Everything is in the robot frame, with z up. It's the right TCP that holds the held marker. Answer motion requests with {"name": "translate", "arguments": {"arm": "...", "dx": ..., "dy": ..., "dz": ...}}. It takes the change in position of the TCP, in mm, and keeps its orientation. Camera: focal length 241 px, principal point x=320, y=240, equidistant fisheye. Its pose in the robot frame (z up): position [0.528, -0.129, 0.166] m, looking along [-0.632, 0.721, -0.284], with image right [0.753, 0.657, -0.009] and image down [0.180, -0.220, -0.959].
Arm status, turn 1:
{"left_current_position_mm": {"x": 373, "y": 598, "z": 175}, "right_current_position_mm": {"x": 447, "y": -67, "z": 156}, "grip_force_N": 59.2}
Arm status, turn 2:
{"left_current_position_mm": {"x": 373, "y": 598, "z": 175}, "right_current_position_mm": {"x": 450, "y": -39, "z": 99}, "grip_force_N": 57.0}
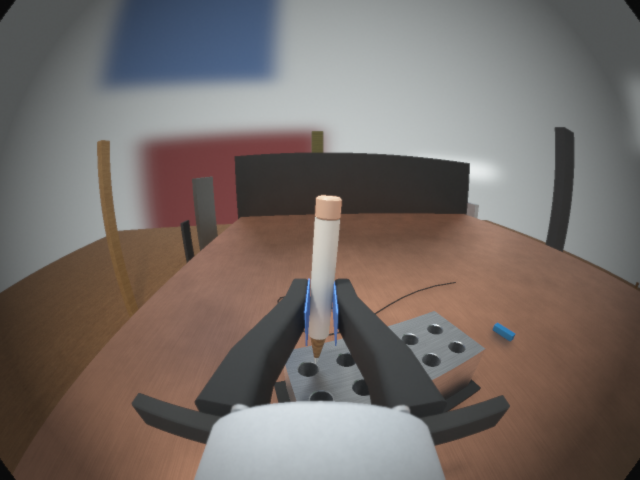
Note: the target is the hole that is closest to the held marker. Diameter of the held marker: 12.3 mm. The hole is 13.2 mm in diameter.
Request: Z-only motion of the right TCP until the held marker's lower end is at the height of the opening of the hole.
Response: {"name": "translate", "arguments": {"arm": "right", "dx": 0, "dy": 0, "dz": -1}}
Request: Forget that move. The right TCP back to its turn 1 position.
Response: {"name": "translate", "arguments": {"arm": "right", "dx": -3, "dy": -28, "dz": 57}}
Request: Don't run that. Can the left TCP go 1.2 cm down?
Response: {"name": "translate", "arguments": {"arm": "left", "dx": 0, "dy": 0, "dz": -12}}
